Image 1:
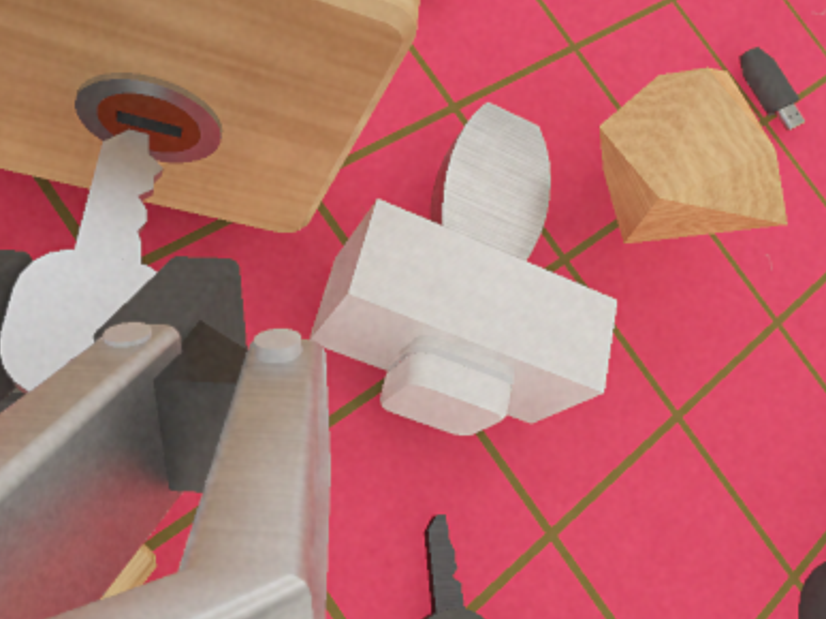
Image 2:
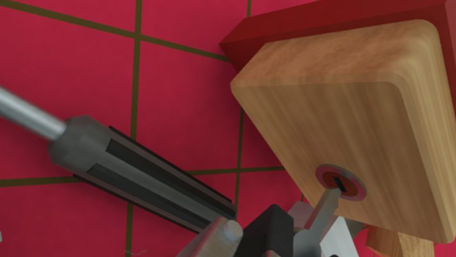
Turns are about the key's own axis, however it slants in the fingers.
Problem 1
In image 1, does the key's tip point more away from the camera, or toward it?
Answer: away
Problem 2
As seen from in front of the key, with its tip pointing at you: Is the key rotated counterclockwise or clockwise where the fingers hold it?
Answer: counterclockwise
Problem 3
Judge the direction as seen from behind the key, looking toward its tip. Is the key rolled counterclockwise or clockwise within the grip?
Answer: clockwise
